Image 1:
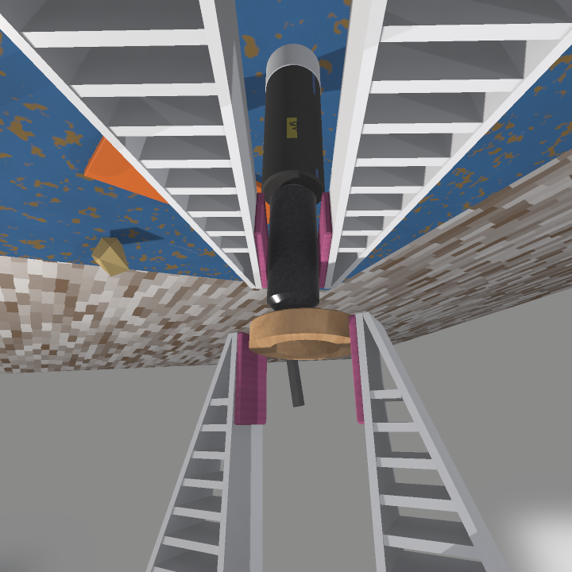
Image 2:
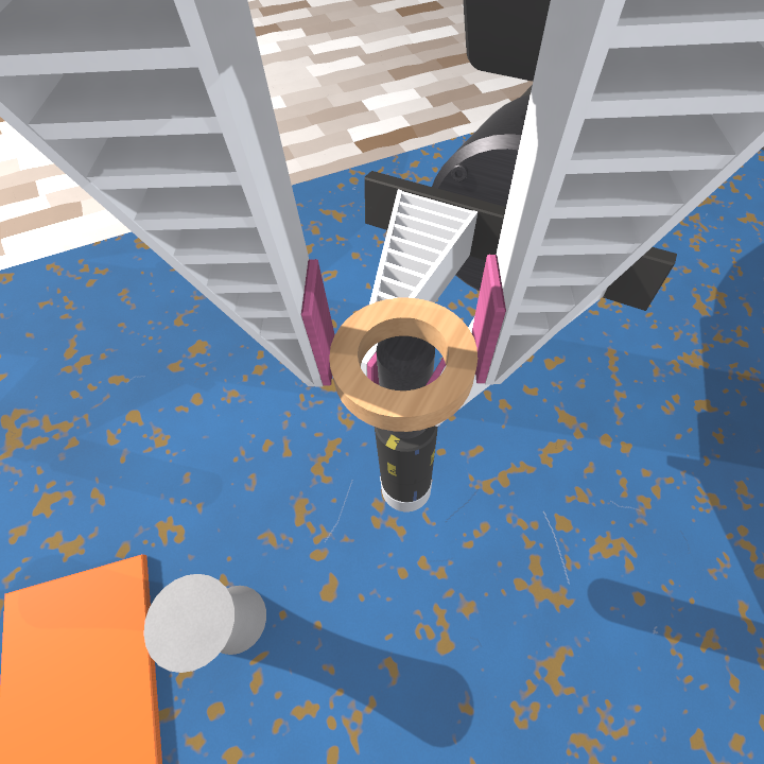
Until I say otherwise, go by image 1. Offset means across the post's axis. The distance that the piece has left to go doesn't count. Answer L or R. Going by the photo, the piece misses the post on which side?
R
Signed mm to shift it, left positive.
2.8 mm
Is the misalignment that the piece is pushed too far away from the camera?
Yes
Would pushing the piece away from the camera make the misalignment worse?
Yes
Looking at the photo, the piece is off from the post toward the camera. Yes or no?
No
